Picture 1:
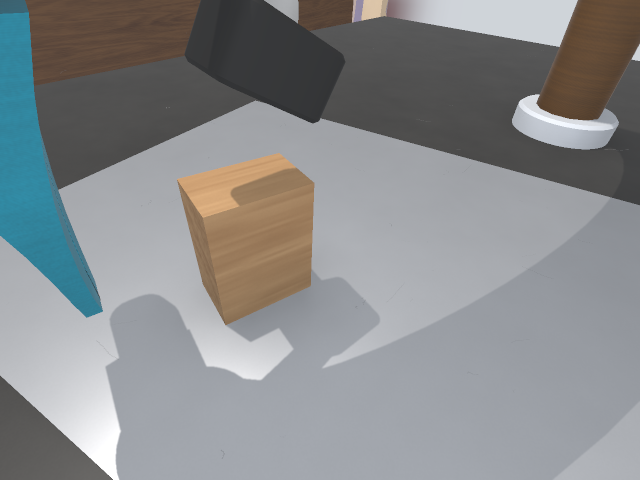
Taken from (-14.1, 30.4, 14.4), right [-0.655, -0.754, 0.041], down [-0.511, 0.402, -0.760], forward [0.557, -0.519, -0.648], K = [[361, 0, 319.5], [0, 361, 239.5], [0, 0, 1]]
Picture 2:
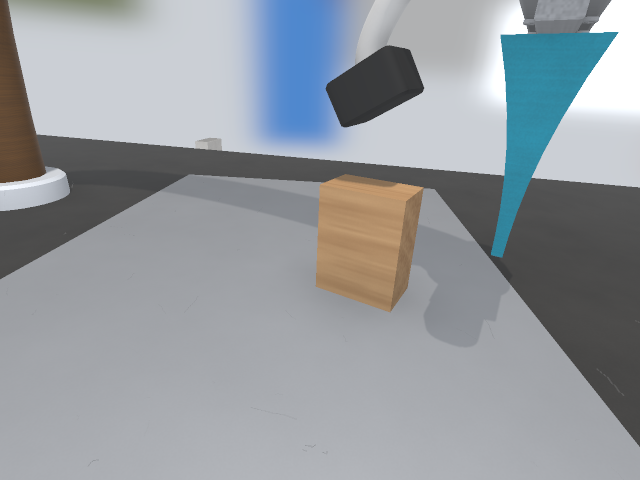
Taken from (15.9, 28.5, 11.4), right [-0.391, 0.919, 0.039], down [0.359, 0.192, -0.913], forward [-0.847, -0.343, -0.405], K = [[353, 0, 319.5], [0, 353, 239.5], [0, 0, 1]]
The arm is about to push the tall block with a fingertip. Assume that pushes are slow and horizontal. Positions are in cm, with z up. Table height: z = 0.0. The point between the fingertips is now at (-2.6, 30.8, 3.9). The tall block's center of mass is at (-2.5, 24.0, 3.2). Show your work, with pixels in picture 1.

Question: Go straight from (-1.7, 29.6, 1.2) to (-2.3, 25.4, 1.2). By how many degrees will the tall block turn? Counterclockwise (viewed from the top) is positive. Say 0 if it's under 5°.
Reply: Center of mass: (252, 239)
Path: (138, 316) to (228, 279)
The line of the push goes through the center of mass.
That leaves almost no lever to turn it.
Answer: 0
